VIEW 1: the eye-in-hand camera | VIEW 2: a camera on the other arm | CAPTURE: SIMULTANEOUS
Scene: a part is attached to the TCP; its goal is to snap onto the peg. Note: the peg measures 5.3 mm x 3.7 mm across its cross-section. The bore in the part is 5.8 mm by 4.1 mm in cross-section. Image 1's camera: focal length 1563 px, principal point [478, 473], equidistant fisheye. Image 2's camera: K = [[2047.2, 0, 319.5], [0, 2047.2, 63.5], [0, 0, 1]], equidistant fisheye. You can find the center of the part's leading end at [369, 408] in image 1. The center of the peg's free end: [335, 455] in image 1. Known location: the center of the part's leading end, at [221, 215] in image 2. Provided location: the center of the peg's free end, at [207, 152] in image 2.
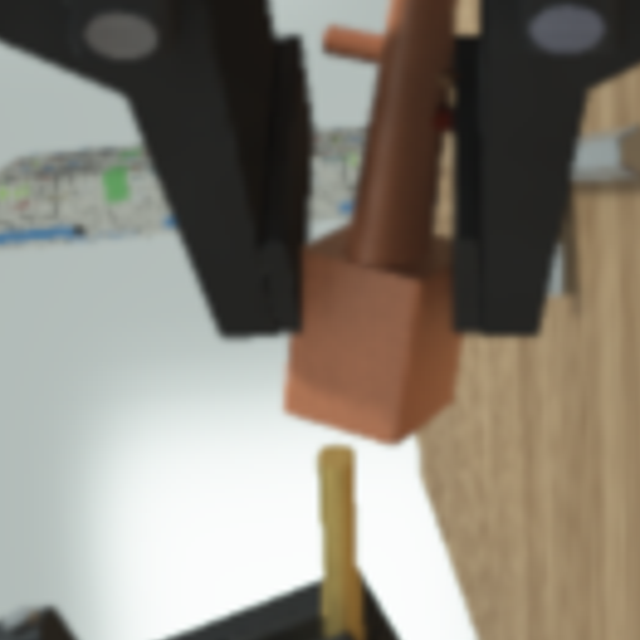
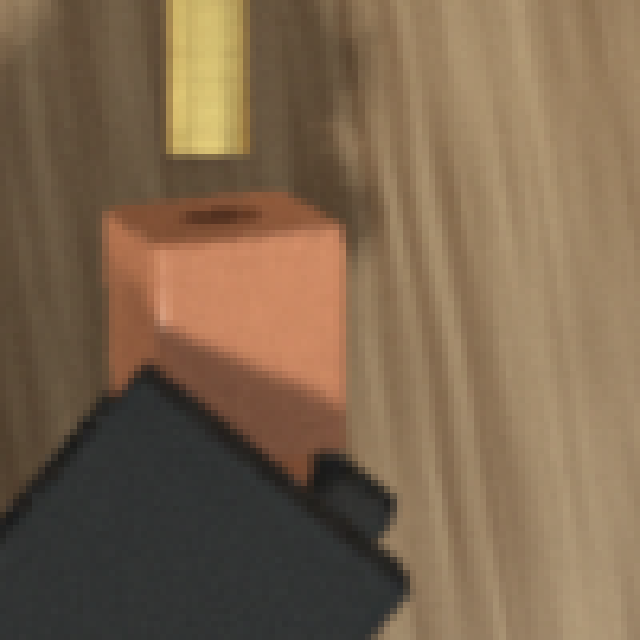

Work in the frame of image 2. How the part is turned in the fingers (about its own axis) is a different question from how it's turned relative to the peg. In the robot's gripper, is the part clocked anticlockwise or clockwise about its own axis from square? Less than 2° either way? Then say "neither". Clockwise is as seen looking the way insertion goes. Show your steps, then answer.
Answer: Across its leading end, its midline runs from [126, 225] to [314, 206]
Square in the fingers, that would run from [122, 216] to [321, 214]
So it's rolled about 22° clockwise
So: clockwise
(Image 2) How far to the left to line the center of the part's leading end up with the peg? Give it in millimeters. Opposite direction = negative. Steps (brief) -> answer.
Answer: Leading end at [221, 215], peg at [207, 152]
Gap along the axis ≈ 4.5 mm
Pushed straight on, it lands at [221, 150]
Its miss has a component of 13.6 px to the right
Scale that way ≈ 14.85 px/mm
Offset = 13.6 / 14.85 = 0.9 mm
So: 0.9
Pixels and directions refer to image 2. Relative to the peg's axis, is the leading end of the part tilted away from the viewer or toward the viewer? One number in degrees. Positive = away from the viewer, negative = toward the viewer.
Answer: -8
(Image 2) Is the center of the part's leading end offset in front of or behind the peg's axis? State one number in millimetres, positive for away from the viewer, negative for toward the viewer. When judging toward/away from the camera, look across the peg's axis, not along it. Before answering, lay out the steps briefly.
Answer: Image 2: leading end at [221, 215], peg at [207, 152]
Image 1: leading end at [369, 408], peg at [335, 455]
Let g be the gap along the axis, d the offset away from image 2's camera, and s the offset to the right in image 2
s ≈ 0.9 mm
In image 2 it looks 4.3 mm out along the axis: 1.0 g - 0.06 d = 4.3
In image 1 it looks 3.3 mm across the axis (right is positive): 0.99 d + 0.14 s = 3.3
Solving: g = 4.5 mm, d = 3.2 mm
So: 3.2
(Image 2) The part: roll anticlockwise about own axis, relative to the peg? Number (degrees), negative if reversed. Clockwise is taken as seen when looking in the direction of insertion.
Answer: -22
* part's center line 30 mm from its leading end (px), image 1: [411, 92]
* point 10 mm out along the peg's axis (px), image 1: [331, 356]
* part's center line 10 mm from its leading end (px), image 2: [225, 355]
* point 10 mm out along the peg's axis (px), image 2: [208, 301]
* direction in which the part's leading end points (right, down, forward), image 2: [-0.01, -0.99, -0.16]
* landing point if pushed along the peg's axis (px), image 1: [370, 451]
